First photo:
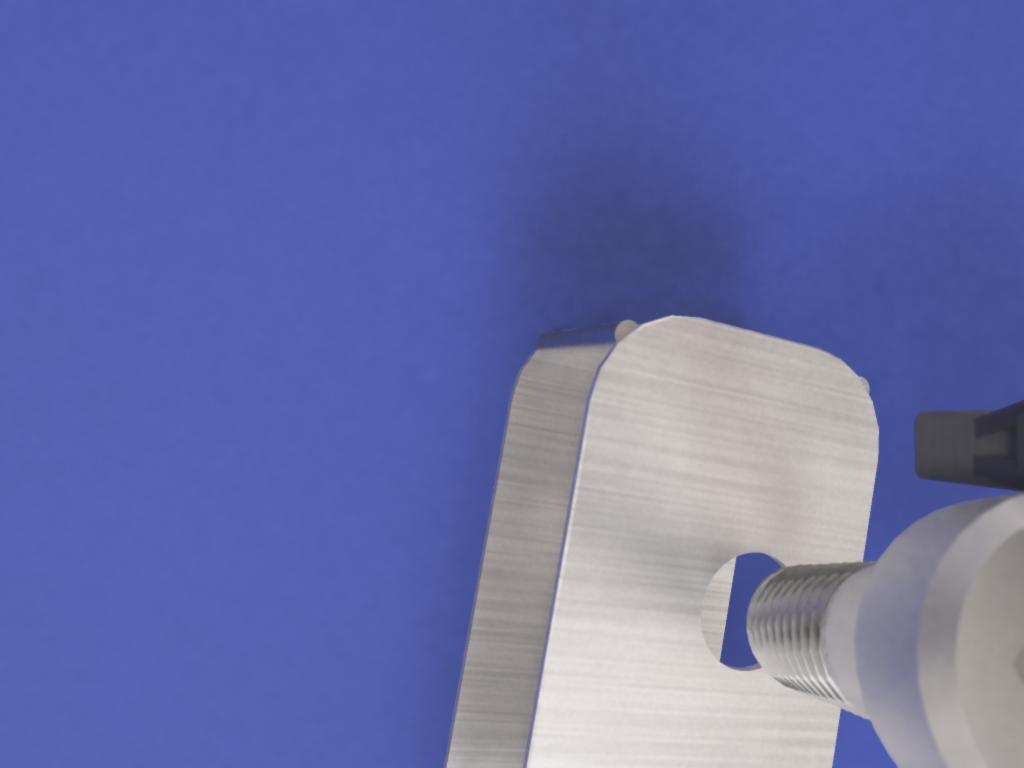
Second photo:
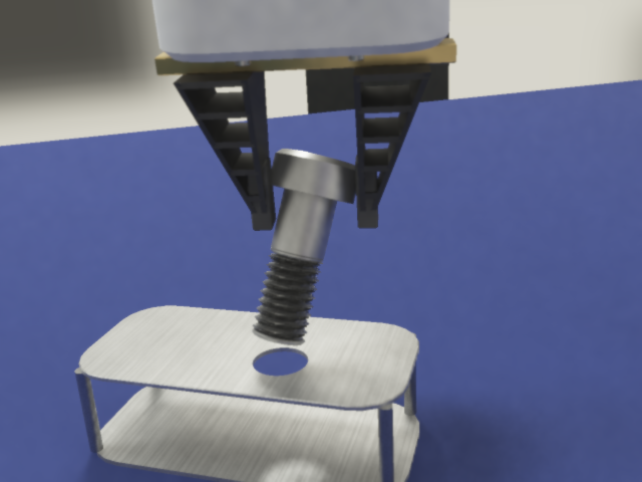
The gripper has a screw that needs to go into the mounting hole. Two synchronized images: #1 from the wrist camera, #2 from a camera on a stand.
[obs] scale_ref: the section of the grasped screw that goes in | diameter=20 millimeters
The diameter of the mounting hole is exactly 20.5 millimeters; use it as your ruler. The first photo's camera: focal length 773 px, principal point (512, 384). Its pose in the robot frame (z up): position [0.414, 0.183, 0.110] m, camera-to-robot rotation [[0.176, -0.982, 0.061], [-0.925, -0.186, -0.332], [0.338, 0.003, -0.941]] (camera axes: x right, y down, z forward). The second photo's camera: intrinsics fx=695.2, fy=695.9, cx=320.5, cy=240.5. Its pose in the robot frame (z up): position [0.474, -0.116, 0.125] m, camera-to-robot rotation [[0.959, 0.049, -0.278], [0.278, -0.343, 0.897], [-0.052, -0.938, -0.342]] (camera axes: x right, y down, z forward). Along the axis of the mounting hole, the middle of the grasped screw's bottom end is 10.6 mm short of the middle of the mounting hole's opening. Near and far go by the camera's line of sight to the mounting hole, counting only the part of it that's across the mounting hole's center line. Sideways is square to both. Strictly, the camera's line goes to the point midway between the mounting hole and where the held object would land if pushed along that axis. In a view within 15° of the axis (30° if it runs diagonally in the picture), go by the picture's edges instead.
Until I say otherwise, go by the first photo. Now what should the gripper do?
Tilt the screw's rear end 5° toward the bottom of the picture and 23° to the far side, pivoting on its tip. Shift the screw 1.1 mm toward the bottom of the picture and 1.9 mm to the near side. Then guide it straight in.
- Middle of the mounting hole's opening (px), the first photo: (751, 611)
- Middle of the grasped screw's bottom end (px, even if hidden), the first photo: (804, 627)
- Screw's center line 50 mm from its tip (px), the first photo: (999, 659)
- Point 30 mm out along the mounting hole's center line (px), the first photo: (889, 672)
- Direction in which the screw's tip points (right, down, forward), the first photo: [-0.02, 0.24, 0.97]
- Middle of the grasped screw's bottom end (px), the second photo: (277, 338)
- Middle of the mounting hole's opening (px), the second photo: (280, 361)
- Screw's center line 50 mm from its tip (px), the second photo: (309, 201)
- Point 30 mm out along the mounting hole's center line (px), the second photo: (274, 285)
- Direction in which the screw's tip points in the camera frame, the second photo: [-0.23, 0.97, 0.05]
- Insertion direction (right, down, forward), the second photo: [0.05, 0.94, 0.34]
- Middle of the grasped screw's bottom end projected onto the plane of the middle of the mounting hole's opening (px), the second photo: (279, 364)
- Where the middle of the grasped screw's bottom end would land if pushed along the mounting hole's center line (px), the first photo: (762, 609)

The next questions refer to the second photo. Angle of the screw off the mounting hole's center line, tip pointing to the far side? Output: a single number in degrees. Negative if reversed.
-16
